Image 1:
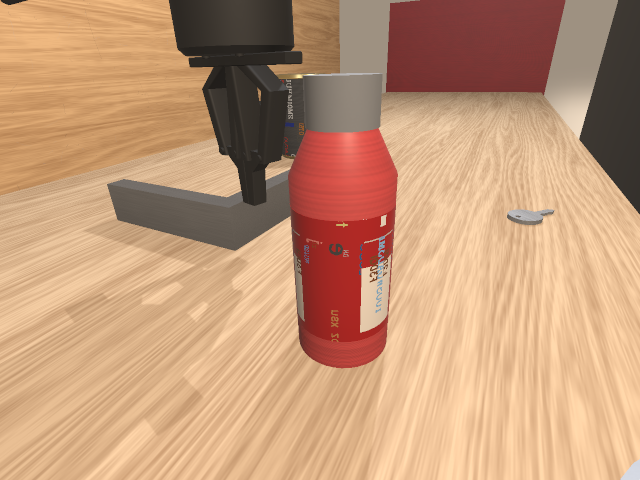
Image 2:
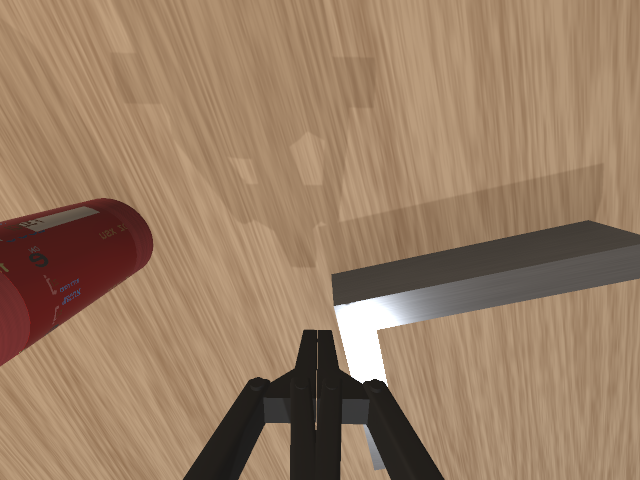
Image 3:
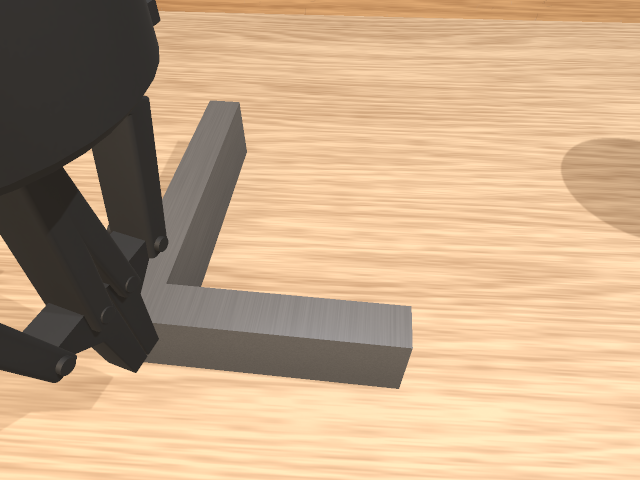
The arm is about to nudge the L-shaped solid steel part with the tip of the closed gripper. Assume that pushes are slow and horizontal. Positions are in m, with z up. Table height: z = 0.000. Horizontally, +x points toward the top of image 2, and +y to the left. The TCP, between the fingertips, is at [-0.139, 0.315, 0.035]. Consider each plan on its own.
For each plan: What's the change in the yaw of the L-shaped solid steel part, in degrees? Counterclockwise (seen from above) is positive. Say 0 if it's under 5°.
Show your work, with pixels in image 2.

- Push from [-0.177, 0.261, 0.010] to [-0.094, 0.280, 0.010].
Center of mass: [428, 320]
Path: [411, 368] to [388, 230]
Looking along the push, its line passes 0.011 m left of the center of mass.
Pushing on the left turns it clockwise.
Answer: -14

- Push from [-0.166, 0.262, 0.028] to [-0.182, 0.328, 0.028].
Center of mass: [428, 320]
Path: [421, 376] to [292, 399]
Looking along the push, its line passes 0.024 m left of the center of mass.
Pushing on the left turns it clockwise.
Answer: -17
